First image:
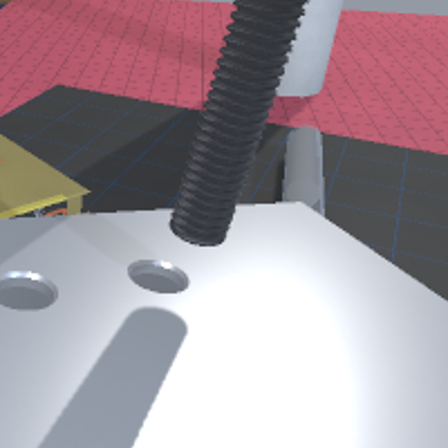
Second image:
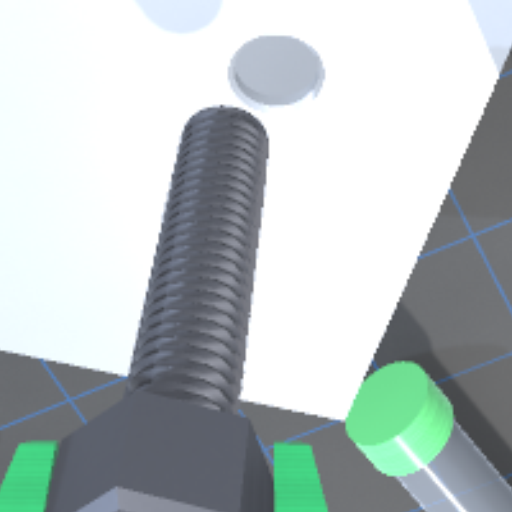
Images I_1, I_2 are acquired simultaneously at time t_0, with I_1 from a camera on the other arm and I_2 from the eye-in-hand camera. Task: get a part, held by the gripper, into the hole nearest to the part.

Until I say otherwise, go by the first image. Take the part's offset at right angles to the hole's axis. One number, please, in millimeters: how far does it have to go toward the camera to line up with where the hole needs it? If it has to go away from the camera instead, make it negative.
-4 mm
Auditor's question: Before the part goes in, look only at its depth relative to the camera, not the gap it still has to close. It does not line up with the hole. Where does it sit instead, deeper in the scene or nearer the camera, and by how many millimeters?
Nearer the camera, 4 mm
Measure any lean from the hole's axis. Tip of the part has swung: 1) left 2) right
1
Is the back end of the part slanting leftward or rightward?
It slants rightward.
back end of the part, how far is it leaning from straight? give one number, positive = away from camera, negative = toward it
-2°
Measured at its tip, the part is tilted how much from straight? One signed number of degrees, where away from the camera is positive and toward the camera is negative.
+2°
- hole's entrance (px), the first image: (158, 275)
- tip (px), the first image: (196, 231)
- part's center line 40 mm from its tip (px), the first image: (263, 26)
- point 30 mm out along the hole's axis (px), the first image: (189, 145)
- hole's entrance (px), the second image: (276, 74)
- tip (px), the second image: (225, 139)
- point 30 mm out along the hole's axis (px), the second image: (273, 218)
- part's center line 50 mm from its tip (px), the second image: (171, 461)
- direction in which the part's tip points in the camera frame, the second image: [0.08, -0.49, 0.87]
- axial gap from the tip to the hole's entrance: 14 mm
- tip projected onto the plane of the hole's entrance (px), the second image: (230, 77)
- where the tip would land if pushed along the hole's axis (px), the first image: (181, 290)
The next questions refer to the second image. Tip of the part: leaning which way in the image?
Right
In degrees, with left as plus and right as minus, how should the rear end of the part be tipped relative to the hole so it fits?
-3°
